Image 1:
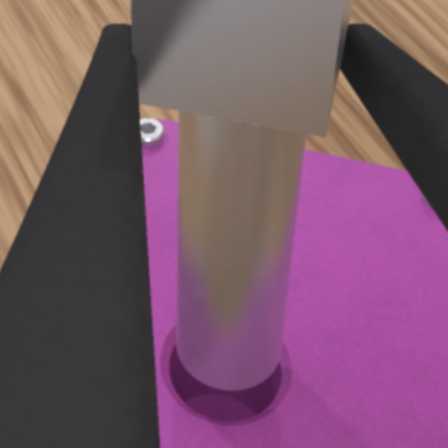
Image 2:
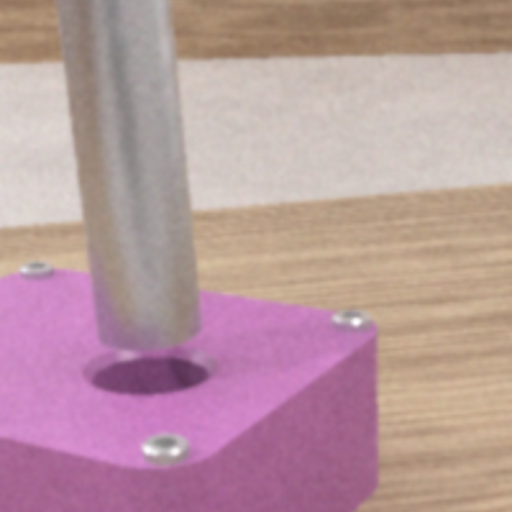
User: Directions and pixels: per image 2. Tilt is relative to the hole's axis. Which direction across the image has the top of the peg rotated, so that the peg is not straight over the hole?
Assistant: Left
